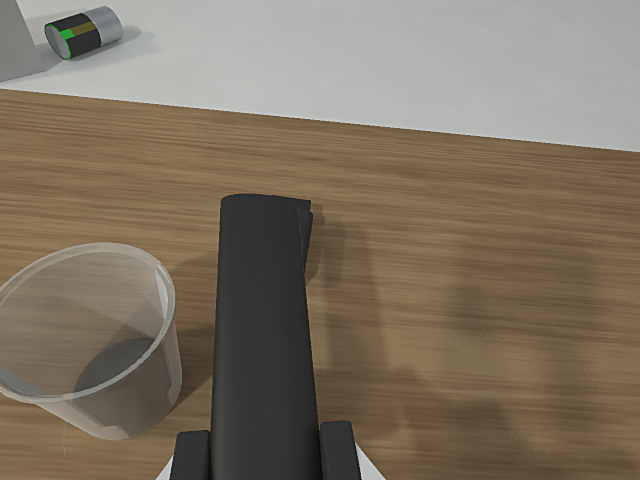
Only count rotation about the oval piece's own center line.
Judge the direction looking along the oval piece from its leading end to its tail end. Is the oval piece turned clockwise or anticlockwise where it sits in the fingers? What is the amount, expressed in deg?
Anticlockwise, 11 degrees
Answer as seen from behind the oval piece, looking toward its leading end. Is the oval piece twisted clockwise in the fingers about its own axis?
Yes
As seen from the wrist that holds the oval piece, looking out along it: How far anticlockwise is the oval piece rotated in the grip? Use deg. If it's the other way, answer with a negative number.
-11
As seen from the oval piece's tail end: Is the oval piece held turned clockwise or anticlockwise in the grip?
Clockwise
